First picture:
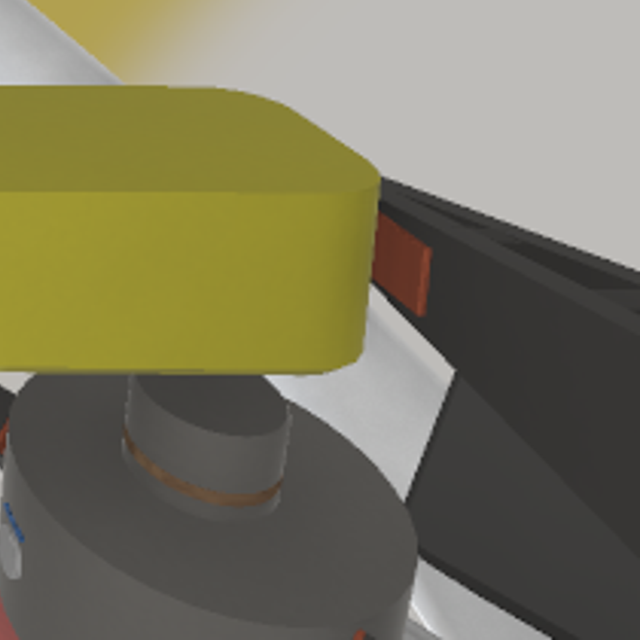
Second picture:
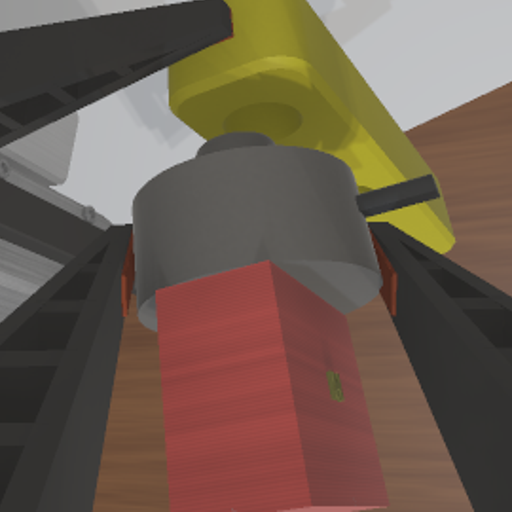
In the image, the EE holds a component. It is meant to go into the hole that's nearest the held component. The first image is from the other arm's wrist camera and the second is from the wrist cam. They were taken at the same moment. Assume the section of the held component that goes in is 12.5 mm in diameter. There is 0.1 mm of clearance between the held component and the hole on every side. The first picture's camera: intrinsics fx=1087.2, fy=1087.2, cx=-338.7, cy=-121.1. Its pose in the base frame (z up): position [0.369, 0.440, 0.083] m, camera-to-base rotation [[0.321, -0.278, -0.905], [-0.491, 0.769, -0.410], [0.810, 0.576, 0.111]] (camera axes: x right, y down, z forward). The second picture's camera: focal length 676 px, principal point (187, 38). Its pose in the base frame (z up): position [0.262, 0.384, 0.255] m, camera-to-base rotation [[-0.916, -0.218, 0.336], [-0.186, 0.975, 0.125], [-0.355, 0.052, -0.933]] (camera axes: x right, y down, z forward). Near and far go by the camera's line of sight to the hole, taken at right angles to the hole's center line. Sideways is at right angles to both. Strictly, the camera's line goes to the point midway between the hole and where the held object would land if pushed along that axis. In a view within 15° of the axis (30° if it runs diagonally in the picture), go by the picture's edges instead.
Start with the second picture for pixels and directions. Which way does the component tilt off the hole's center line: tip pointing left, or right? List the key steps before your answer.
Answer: Tip at (235, 151)
30 mm back along its center line: (269, 364)
If it were straight, that would be at (255, 366)
The difference has a component of 14.3 px right
At about 8.02 px/mm, that's 14.3 / 8.02 = 1.8 mm
Its rear end leans asin(1.8 / 30) = 3° that way, so its tip points left
=> Left
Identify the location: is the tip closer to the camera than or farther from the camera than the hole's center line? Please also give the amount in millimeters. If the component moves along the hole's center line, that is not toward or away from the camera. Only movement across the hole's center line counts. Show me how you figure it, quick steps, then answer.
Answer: The second picture: tip at (235, 151), hole at (262, 123)
The first picture: tip at (209, 388), hole at (148, 306)
Let g be the gap along the axis, d the offset away from the second picture's camera, and s the offset to the right in the second picture
s ≈ -4.6 mm
In the second picture it looks 3.7 mm out along the axis: 0.87 g + 0.49 d + 0.01 s = 3.7
In the first picture it looks 5.2 mm across the axis (right is positive): -0.67 d - 0.74 s = 5.2
Solving: g = 5.8 mm, d = -2.7 mm
=> Closer, 2.7 mm
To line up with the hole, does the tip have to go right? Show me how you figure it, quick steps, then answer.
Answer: Tip at (235, 151), hole at (262, 123)
Gap along the axis ≈ 5.8 mm
Pushed straight in, it lands at (232, 118)
Its miss has a component of 29.3 px left
Scale that way ≈ 6.33 px/mm
Offset = 29.3 / 6.33 = 4.6 mm
=> Yes
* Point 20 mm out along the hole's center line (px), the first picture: (135, 508)
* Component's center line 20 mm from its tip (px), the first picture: (182, 582)
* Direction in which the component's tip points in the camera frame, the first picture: [0.02, -0.98, -0.21]
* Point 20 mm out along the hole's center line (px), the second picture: (277, 246)
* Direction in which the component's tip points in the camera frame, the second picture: [-0.10, -0.79, 0.61]
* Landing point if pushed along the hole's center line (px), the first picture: (214, 326)
